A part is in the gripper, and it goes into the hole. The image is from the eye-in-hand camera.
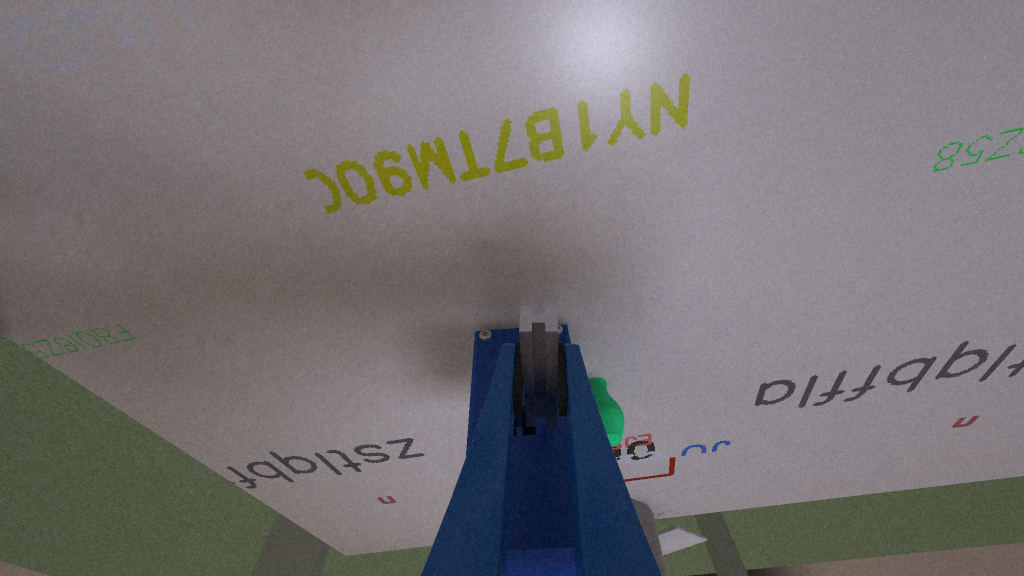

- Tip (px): (541, 413)
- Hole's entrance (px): (518, 420)
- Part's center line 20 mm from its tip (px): (540, 376)
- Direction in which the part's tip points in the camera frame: [0.07, 0.79, 0.61]
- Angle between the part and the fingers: 90 degrees
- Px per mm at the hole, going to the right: 2.8
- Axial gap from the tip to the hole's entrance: 0.63 cm
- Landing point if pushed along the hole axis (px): (542, 423)
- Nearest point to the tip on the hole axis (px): (517, 410)
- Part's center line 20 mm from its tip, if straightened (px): (539, 376)
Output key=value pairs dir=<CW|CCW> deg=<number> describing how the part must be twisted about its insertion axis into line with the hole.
dir=CCW deg=5
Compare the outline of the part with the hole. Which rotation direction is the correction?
Counterclockwise
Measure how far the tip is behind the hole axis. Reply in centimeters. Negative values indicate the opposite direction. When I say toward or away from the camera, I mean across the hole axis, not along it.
-0.19
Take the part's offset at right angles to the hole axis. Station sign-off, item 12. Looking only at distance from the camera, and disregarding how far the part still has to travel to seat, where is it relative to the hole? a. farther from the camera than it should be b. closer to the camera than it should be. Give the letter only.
b
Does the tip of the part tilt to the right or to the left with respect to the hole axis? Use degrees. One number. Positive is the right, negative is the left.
-1
